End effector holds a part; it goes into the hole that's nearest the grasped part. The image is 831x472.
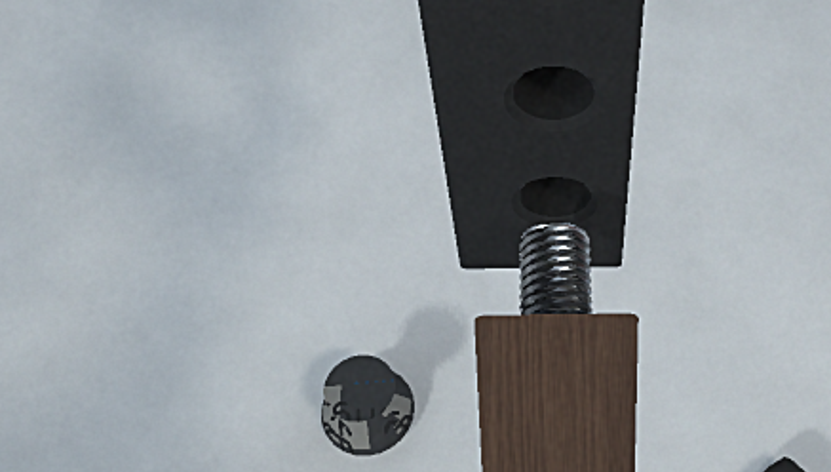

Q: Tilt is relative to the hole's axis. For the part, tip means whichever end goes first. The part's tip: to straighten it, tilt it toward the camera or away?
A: Away, by 2°.
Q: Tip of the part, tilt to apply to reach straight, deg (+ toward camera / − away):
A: -2°
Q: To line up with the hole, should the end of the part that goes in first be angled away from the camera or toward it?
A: away
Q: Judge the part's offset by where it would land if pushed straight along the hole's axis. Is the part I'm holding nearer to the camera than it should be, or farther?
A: It's nearer than it should be.
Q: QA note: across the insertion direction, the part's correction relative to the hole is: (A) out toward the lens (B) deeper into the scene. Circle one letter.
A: B
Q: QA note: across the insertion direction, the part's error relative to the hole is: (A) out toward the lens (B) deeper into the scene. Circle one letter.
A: A
